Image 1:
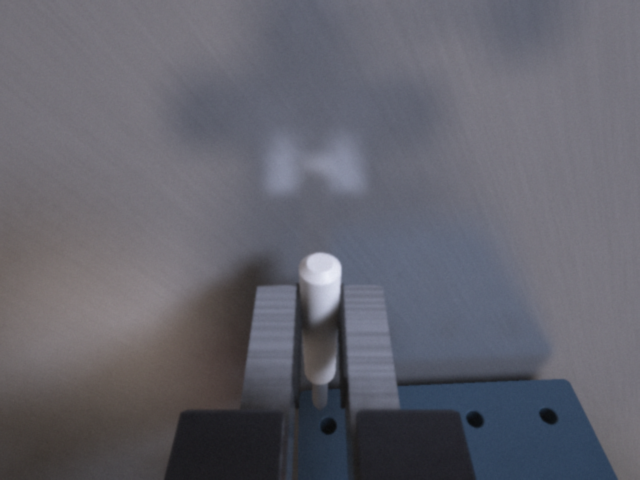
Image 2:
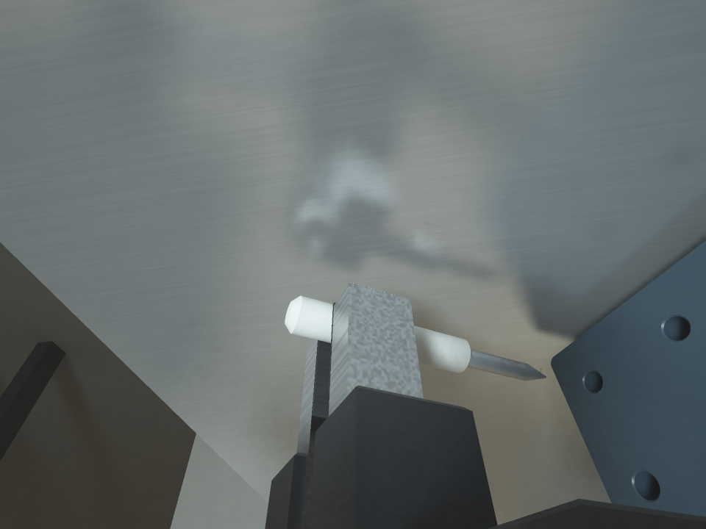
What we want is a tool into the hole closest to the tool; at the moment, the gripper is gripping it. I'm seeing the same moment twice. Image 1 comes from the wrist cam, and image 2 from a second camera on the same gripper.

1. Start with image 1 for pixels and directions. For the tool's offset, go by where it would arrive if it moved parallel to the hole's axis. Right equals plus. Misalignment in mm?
-2.8 mm

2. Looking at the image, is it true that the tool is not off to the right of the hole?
Yes

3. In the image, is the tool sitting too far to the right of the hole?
No

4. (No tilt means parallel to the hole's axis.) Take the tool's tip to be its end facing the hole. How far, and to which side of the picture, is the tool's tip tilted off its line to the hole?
2.1° to the left
